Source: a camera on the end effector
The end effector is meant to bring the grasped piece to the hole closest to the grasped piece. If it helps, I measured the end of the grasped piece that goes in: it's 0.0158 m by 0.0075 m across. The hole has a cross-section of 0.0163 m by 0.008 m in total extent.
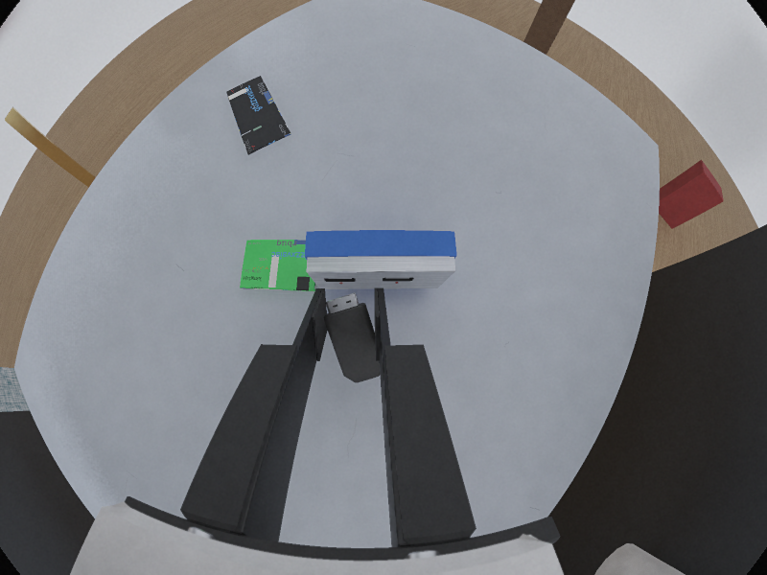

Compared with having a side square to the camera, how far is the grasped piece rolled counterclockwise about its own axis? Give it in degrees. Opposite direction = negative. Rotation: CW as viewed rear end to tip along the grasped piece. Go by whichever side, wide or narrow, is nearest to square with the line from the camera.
5
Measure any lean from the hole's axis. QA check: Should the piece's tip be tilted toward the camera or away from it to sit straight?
The tip should be tilted 14° away from the camera.
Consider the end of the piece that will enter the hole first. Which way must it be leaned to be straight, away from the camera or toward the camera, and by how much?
Away from the camera, 14°
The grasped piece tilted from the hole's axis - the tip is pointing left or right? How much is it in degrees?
left, 18 degrees
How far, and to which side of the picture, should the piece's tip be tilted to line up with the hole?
18° to the right
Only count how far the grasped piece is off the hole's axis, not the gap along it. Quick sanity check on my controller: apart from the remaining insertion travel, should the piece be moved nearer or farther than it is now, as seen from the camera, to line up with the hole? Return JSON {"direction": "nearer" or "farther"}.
{"direction": "farther"}
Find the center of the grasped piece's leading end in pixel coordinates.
(340, 297)
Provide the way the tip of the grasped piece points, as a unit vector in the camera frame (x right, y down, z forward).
[-0.29, -0.95, -0.07]
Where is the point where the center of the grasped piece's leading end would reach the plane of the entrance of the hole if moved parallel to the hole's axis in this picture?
(340, 278)
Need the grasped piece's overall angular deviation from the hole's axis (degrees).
23 degrees
